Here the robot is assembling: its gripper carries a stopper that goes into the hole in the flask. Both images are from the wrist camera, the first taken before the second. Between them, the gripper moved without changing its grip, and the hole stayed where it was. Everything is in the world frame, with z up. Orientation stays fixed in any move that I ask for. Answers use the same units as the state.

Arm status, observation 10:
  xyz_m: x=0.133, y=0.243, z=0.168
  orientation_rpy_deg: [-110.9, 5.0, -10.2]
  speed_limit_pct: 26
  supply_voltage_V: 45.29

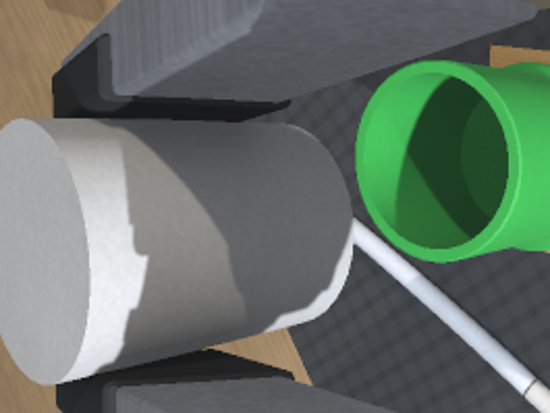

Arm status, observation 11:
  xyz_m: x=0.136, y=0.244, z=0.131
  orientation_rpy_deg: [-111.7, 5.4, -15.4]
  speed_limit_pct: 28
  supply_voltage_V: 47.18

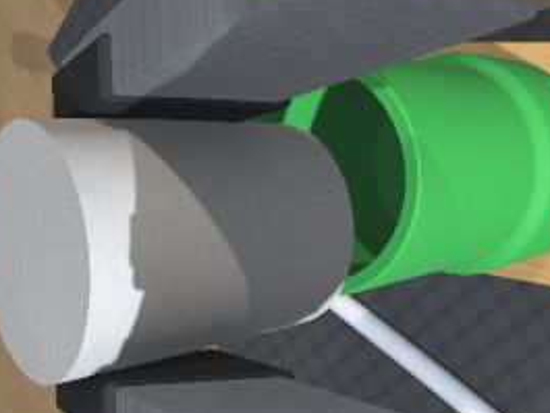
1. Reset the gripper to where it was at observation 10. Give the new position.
x=0.133, y=0.243, z=0.168
